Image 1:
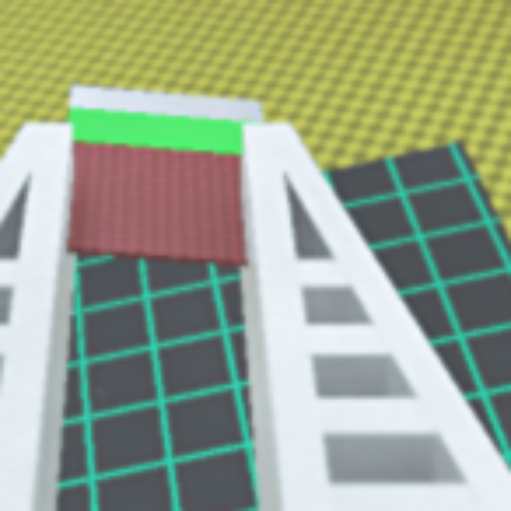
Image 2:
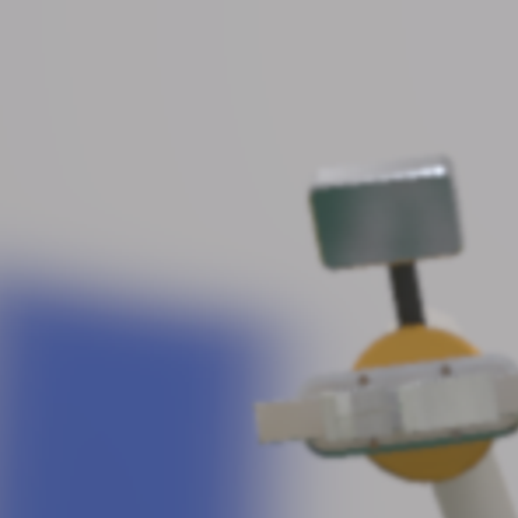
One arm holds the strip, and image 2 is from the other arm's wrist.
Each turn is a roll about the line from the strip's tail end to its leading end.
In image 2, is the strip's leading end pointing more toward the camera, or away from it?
Toward

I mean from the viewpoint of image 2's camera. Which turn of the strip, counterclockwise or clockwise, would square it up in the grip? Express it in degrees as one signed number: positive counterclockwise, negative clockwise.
-6

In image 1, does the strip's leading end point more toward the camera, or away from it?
Away
